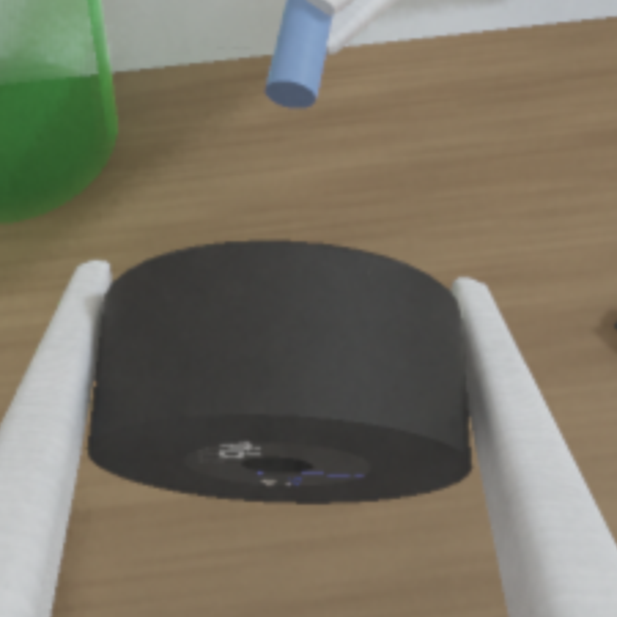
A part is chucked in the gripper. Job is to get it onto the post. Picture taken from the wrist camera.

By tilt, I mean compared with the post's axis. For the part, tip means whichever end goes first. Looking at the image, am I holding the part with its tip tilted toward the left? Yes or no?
Yes
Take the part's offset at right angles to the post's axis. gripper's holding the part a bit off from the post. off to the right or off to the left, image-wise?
to the right
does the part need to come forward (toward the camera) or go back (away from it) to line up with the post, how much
back, 3.4 mm
